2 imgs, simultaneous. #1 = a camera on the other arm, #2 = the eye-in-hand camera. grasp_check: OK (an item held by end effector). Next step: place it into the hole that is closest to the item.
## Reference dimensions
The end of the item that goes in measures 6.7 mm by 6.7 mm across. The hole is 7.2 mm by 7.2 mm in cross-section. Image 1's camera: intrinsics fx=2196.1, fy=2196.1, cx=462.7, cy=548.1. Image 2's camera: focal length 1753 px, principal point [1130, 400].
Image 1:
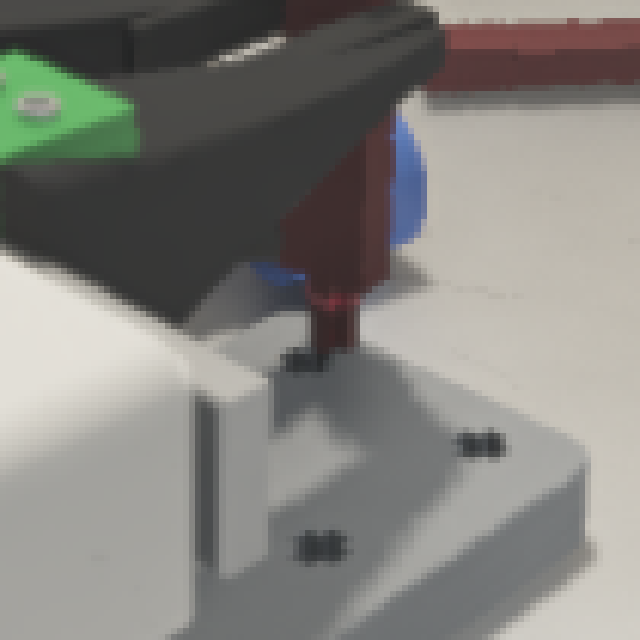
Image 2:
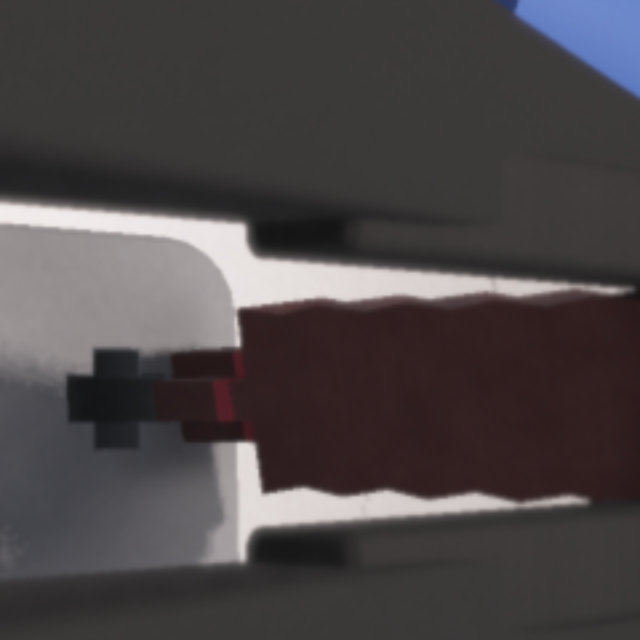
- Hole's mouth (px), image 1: [306, 360]
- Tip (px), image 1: [332, 341]
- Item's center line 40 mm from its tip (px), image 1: [342, 67]
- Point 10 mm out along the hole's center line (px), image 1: [304, 295]
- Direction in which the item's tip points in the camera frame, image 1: [-0.06, 0.81, 0.58]
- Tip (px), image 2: [193, 394]
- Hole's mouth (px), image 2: [118, 398]
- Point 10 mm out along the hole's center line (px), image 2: [206, 394]
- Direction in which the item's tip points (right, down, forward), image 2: [-0.90, 0.00, 0.43]
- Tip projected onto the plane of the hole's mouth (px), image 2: [190, 394]
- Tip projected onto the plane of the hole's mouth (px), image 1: [332, 343]
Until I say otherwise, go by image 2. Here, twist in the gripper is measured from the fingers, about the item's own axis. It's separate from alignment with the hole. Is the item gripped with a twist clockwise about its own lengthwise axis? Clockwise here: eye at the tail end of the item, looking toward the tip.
No
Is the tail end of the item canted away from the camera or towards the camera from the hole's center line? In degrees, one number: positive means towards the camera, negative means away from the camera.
-2
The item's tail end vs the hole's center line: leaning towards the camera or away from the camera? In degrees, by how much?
Away, 2°
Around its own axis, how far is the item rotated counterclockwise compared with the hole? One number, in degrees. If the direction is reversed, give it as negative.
9
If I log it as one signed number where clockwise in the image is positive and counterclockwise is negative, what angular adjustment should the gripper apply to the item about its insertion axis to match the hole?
9°
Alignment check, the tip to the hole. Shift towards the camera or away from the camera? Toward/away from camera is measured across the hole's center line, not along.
Towards
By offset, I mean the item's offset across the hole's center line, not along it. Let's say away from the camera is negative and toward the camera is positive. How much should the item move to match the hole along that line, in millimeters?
+5.6 mm
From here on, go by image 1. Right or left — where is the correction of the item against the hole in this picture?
Left
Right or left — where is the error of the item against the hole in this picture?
Right
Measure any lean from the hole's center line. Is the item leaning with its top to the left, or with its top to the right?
Top to the right
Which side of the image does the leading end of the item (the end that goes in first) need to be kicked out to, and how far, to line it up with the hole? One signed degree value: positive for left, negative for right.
-3°
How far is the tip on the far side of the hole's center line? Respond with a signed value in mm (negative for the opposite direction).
4.2
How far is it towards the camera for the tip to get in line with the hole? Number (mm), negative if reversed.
4.2
